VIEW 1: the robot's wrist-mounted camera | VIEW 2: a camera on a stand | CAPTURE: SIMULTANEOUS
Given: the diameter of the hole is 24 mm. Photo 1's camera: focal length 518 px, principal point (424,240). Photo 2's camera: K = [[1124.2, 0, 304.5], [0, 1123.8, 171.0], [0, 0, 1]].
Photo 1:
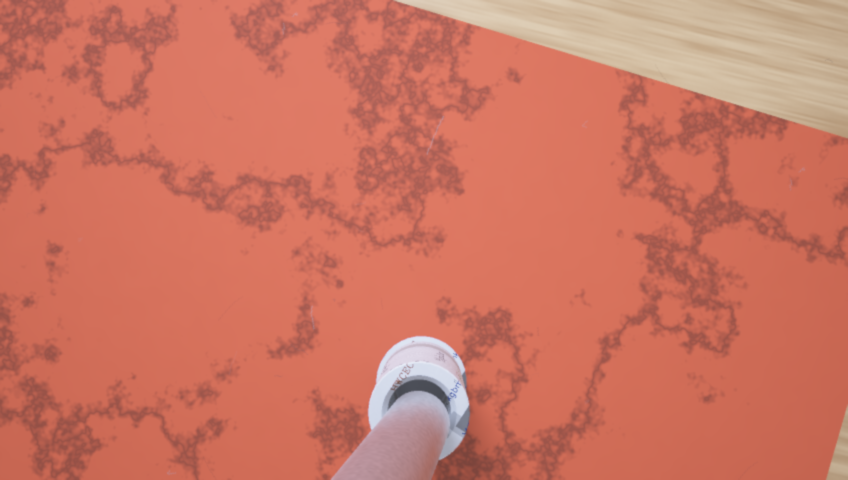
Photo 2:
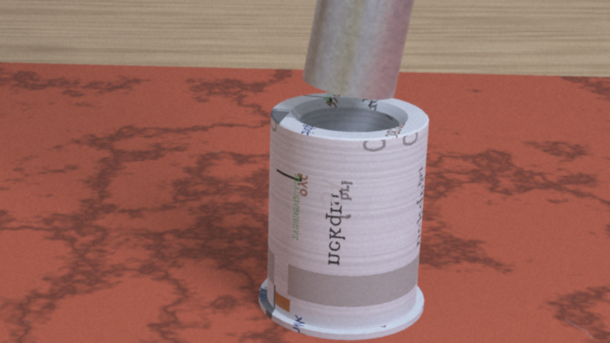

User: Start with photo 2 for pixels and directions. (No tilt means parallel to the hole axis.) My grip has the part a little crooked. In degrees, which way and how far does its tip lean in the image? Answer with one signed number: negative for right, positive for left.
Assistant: 8°
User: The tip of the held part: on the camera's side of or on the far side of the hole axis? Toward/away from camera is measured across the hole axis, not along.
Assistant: far side
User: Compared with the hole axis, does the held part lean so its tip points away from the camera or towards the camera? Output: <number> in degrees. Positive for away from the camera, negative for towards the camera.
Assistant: -3
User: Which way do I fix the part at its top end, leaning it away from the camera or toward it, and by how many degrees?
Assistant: Toward the camera, 3°
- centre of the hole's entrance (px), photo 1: (419,413)
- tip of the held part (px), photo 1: (419,422)
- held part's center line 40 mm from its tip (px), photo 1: (393,466)
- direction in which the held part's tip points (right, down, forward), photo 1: [0.17, 0.04, 0.98]
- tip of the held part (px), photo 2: (348,86)
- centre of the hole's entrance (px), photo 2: (349,114)
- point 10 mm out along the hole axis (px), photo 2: (351,73)
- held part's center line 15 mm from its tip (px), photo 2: (360,24)
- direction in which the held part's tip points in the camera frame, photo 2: [-0.18, 0.94, 0.29]
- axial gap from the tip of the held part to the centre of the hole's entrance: 7 mm
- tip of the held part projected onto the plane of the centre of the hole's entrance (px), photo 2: (347,112)
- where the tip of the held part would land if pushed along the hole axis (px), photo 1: (419,416)
